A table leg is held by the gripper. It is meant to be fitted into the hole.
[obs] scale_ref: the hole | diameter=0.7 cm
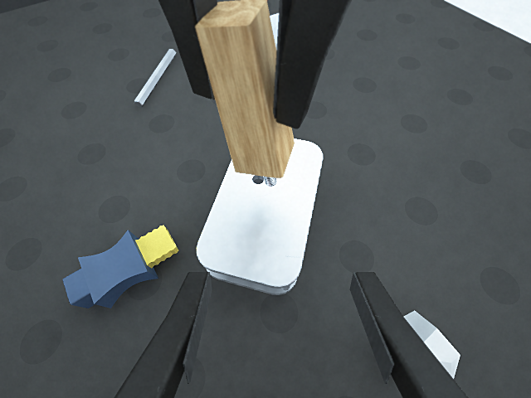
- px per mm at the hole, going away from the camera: 1.4
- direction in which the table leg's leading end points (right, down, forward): [0.16, 0.56, 0.81]
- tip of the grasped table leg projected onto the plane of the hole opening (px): (271, 198)
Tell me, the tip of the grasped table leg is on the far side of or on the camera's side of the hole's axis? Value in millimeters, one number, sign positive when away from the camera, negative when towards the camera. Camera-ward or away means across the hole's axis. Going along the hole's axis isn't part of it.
-13.3
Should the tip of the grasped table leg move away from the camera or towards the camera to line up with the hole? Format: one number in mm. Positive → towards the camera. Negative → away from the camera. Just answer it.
-13.3
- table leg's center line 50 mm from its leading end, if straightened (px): (271, 101)
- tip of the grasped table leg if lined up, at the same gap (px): (257, 161)
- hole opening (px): (258, 179)
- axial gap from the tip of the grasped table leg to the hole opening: 16.8 mm
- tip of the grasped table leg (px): (271, 182)
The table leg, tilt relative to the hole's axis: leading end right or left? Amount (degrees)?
right, 8°
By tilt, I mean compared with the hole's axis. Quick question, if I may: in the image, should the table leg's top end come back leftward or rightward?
It should come back 8° rightward.
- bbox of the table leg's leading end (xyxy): [265, 177, 276, 186]
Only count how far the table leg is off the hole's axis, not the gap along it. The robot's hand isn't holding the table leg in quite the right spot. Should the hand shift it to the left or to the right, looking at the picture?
It should shift it to the left.
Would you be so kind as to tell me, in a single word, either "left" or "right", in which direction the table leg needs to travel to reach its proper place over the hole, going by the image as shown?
left
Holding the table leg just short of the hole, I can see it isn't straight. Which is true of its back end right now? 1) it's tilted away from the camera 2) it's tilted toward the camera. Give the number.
1
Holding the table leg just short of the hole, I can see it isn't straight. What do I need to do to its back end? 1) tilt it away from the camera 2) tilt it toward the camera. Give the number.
2
